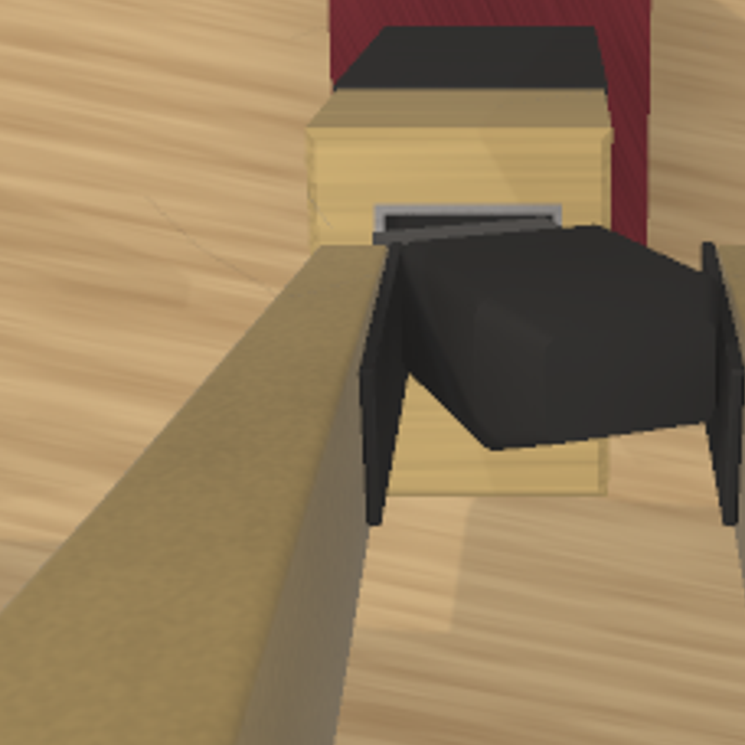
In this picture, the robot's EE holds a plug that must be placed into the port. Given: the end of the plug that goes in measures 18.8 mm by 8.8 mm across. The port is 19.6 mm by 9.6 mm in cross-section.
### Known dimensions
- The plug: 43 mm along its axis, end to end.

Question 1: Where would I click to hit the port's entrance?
[468, 253]

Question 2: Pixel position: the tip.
[459, 265]

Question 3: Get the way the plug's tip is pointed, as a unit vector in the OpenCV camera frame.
[-0.37, -0.16, 0.92]

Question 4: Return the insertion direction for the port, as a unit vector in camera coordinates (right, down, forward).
[0.00, -0.24, 0.97]

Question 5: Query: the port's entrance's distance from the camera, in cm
17.2 cm

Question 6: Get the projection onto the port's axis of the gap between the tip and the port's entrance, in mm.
15.4 mm

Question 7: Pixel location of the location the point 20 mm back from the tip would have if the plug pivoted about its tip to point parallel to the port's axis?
[446, 327]

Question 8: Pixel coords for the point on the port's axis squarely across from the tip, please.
[460, 293]

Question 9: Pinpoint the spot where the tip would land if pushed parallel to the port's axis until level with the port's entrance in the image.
[467, 227]

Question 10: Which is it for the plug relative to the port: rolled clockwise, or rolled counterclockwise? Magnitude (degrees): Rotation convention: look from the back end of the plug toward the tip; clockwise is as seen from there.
0.0°

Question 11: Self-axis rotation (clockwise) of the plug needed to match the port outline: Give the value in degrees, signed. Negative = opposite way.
0.0

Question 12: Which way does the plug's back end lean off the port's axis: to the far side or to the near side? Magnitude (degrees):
near side, 8.0°

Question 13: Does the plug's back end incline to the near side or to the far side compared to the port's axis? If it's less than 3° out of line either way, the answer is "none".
near side

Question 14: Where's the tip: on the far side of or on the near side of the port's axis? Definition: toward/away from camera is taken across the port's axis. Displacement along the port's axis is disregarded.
near side

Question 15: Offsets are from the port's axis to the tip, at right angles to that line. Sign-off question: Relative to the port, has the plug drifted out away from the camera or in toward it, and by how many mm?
In toward the camera, 3.0 mm

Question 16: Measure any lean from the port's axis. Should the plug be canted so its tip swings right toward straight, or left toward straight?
Right

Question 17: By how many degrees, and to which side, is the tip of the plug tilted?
20.3° to the left
